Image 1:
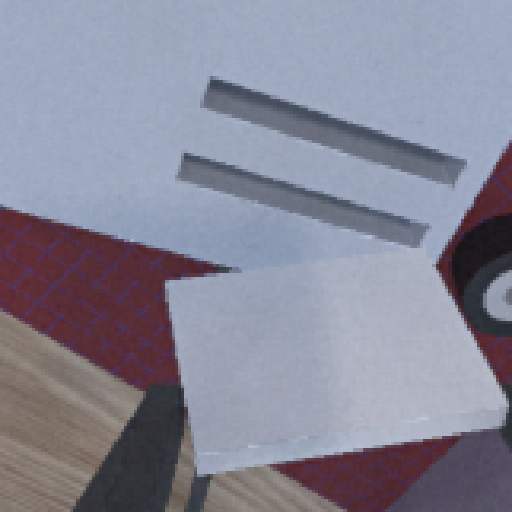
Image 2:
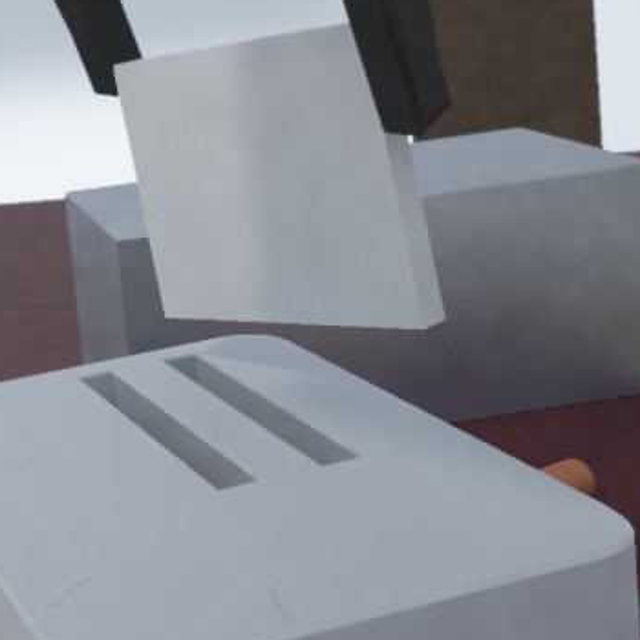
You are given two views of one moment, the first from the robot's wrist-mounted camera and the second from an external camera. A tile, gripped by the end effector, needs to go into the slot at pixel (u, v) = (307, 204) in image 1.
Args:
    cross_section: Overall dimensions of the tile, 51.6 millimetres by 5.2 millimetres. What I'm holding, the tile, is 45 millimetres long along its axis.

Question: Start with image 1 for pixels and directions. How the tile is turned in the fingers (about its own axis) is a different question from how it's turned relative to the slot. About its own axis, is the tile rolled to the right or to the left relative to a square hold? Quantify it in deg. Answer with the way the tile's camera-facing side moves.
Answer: left, 1°
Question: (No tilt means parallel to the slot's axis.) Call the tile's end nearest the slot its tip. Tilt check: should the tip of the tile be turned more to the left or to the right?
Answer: right
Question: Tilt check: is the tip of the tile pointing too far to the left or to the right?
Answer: left
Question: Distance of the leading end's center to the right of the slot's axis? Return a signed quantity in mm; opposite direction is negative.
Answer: -3.9
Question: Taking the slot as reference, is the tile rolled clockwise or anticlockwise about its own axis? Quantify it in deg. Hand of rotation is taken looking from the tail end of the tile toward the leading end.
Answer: anticlockwise, 22°
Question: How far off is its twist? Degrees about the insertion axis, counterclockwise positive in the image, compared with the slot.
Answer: +22
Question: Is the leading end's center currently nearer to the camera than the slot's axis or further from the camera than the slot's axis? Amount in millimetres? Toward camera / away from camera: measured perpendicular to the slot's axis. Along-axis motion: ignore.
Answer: further, 7.6 mm
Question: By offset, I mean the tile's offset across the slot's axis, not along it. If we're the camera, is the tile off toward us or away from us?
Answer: away from us
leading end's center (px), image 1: (296, 273)
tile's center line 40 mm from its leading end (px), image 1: (347, 418)
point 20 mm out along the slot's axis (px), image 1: (316, 265)
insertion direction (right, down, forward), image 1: [-0.06, -0.70, 0.71]
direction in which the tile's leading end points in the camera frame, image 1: [-0.20, -0.68, 0.70]
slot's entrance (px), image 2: (251, 401)
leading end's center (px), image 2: (292, 319)
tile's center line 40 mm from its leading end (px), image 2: (241, 73)
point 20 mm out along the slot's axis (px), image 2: (239, 280)
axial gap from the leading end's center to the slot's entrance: 12.0 mm
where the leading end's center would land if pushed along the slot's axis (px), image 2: (299, 391)
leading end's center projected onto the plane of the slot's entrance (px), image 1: (292, 238)
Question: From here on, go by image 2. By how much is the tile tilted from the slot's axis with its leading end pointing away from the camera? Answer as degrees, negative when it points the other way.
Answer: -5
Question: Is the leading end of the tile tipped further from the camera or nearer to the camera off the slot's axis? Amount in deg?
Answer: nearer, 5°
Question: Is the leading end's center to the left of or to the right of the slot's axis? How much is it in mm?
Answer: right, 7.5 mm
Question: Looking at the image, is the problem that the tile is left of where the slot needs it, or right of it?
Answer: It's right of it.
